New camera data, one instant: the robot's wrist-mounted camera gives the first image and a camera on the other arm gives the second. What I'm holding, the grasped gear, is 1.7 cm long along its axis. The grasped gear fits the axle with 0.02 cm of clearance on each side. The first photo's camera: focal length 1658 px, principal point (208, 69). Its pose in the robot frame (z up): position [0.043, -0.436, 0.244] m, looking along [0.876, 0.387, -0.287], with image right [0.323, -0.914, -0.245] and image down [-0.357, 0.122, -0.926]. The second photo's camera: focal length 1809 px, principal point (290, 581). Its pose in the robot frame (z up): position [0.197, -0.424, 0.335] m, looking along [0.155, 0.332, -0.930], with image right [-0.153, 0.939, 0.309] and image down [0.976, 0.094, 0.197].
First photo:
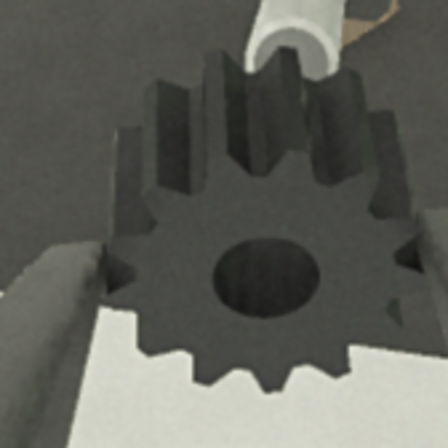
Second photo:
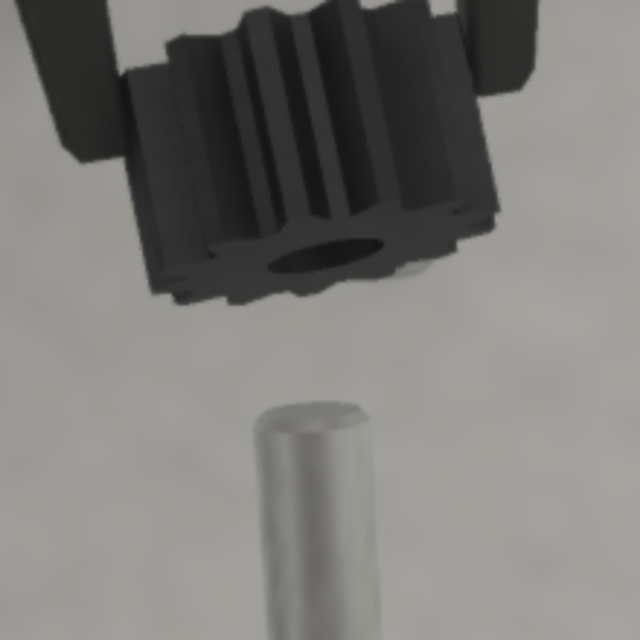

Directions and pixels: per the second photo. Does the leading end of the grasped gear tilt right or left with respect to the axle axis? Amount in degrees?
right, 8°
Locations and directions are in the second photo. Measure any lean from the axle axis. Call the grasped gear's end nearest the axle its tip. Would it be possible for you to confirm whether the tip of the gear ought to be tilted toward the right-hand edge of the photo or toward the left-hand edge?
It ought to be tilted toward the left-hand edge.
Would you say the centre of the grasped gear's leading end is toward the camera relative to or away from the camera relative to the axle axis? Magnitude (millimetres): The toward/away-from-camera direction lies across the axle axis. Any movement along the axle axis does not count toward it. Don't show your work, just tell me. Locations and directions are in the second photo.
away, 8.1 mm
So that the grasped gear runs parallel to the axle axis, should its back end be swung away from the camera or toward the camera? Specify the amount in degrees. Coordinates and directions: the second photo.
toward, 18°
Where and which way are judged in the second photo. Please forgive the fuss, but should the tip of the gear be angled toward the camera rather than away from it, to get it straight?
No
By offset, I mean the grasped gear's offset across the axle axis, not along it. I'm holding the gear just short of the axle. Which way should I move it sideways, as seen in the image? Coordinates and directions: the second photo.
Left.
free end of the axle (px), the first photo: (291, 64)
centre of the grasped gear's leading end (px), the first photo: (258, 168)
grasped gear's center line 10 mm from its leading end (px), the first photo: (262, 230)
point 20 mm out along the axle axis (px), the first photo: (279, 120)
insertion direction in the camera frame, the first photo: [0.11, -0.28, 0.95]
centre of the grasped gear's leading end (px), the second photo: (325, 256)
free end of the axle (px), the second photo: (311, 410)
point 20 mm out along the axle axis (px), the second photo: (296, 169)
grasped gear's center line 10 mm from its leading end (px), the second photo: (302, 145)
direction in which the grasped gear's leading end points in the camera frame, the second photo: [0.20, 0.98, -0.05]
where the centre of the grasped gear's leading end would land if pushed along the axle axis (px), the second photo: (333, 393)
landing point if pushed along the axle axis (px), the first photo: (266, 132)
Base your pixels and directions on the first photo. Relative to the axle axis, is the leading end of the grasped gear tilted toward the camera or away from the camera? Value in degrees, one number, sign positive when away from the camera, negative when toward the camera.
-17
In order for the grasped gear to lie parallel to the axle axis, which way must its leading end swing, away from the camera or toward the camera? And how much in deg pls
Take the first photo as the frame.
away, 17°
